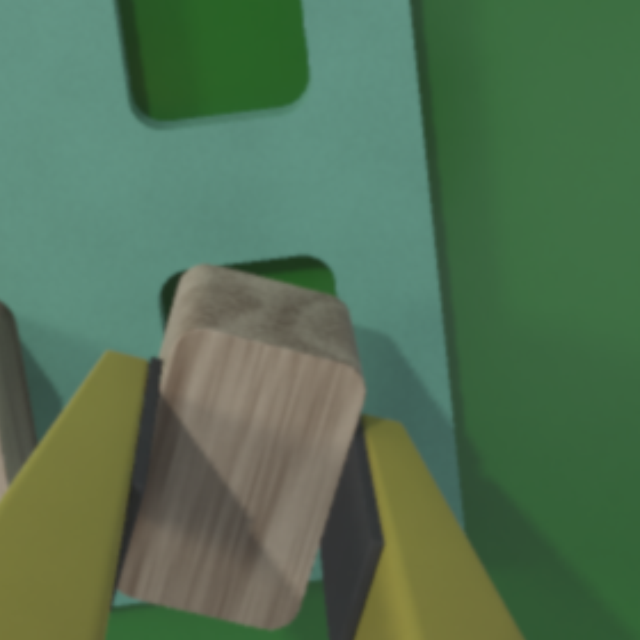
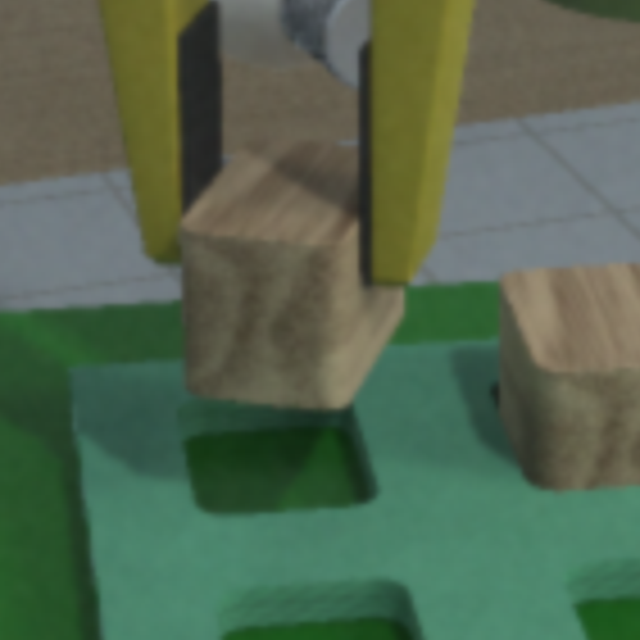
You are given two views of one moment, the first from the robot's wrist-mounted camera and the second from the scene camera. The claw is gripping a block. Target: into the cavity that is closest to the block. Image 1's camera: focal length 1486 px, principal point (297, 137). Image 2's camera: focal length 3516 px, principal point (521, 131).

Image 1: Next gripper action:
Turn the block 23 deg anticlockwise, as seen from its rear end. Shift the block 3 mm to the right and 5 mm further from the camera. Then slide it straight in.
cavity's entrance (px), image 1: (259, 384)
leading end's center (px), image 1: (237, 400)
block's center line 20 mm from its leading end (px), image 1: (236, 474)
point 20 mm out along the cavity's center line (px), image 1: (261, 448)
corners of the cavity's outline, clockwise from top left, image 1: (153, 273), (332, 250), (361, 490), (189, 512)
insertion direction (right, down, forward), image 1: [-0.04, -0.22, 0.97]
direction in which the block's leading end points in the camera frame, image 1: [-0.04, -0.22, 0.97]
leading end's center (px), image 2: (296, 350)
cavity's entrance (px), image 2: (275, 450)
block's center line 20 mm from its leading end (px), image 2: (294, 205)
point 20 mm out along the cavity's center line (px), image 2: (273, 309)
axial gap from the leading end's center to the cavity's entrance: 16 mm
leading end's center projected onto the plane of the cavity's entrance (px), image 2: (298, 466)
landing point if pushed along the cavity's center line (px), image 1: (237, 351)
